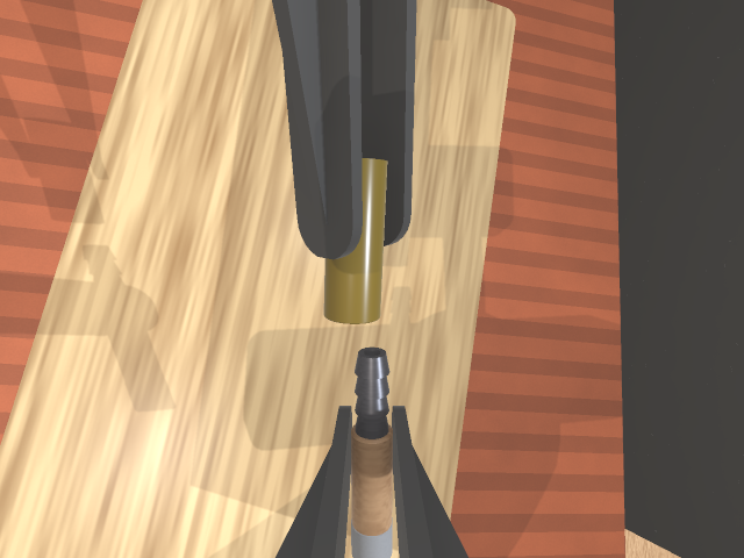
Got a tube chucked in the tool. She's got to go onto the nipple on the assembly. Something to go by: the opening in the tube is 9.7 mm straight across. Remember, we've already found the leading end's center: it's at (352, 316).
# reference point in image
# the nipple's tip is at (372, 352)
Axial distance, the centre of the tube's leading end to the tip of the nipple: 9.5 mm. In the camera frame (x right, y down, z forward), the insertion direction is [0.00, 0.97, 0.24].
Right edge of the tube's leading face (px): (380, 317)
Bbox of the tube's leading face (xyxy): [323, 308, 380, 324]
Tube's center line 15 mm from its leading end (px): (354, 258)
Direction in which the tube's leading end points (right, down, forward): [-0.04, 0.98, 0.19]
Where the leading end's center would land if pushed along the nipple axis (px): (352, 350)
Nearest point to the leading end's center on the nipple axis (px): (372, 317)
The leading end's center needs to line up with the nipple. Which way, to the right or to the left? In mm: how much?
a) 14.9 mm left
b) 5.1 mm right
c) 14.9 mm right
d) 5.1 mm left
b
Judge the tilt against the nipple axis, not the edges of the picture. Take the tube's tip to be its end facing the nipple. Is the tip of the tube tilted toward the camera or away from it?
toward
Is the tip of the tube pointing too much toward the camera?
Yes
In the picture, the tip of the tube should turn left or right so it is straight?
right
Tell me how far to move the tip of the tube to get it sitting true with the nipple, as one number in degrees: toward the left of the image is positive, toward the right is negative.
-2°
